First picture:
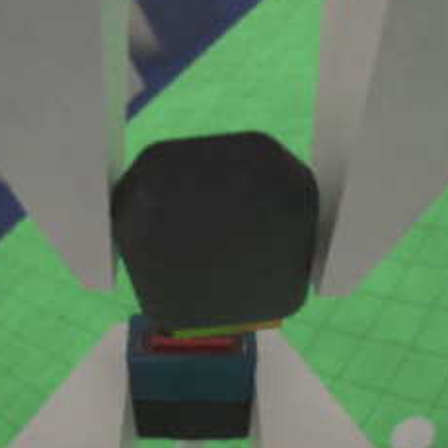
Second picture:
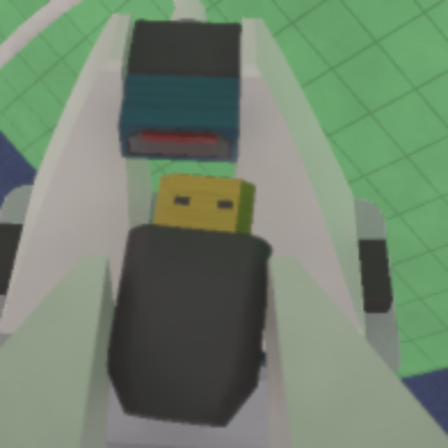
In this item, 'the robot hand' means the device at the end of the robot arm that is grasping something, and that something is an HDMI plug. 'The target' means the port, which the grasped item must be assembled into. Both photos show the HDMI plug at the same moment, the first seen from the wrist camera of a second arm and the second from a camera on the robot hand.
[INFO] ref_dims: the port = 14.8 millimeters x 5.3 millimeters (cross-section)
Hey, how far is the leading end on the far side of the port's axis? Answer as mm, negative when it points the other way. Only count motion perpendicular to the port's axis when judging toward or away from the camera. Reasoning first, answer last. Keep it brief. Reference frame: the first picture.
The first picture: leading end at (227, 318), port at (191, 337)
The second picture: leading end at (208, 181), port at (178, 143)
Let g be the gap along the axis, d the offset away from the first picture's camera, and s the offset to the right in the first picture
s ≈ 4.7 mm
In the first picture it looks 2.5 mm out along the axis: 0.59 g + 0.8 d - 0.03 s = 2.5
In the second picture it looks 5.1 mm out along the axis: 0.77 g - 0.63 d - 0.03 s = 5.1
Solving: g = 5.9 mm, d = -1.1 mm
Answer: -1.1

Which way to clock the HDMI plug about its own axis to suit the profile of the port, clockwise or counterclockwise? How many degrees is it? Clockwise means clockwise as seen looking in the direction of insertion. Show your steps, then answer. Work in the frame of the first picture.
Across its leading end, its midline runs from (174, 324) to (279, 313)
Matched to the port, that would run from (174, 321) to (280, 315)
So it's rolled about 3° counterclockwise
Answer: 3 deg clockwise

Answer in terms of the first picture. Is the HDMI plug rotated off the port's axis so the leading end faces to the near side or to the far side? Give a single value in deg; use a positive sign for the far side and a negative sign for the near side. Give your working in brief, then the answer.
If it were straight, the HDMI plug would be seen about 38° from end-on
It's seen about 23° from end-on
Its rear end leans 38 - 23 = 15° to the near side, so its leading end points to the far side
Answer: 15

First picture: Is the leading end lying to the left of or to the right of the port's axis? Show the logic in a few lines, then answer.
Leading end at (227, 318), port at (191, 337)
Gap along the axis ≈ 5.9 mm
Pushed straight in, it lands at (225, 344)
Its miss has a component of 34.2 px right
Scale that way ≈ 7.24 px/mm
Offset = 34.2 / 7.24 = 4.7 mm
Answer: Right

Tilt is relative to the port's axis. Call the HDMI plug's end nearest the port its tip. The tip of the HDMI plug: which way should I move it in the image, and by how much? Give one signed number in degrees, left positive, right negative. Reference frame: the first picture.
4°

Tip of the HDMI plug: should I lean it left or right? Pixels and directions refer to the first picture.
Left.

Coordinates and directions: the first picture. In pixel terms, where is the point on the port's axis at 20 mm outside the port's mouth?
(190, 238)

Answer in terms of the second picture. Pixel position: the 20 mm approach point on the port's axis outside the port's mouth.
(168, 257)

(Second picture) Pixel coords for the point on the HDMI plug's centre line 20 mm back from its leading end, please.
(190, 313)

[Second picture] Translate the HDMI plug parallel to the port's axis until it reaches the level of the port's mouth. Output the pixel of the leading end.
(210, 149)

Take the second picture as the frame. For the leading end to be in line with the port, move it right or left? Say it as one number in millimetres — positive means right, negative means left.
-4.7

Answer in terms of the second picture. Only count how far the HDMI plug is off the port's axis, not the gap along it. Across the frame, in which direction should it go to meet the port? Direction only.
left
